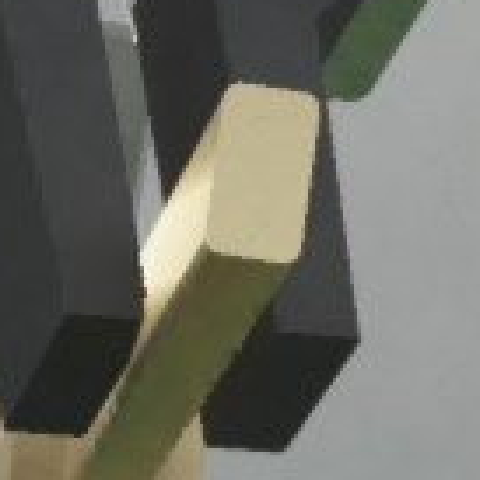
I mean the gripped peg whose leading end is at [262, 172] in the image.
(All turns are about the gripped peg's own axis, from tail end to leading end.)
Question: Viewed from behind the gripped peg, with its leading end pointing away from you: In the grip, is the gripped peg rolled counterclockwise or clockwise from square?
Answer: Counterclockwise
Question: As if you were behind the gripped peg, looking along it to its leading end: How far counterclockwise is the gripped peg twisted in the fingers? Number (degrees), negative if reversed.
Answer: 9
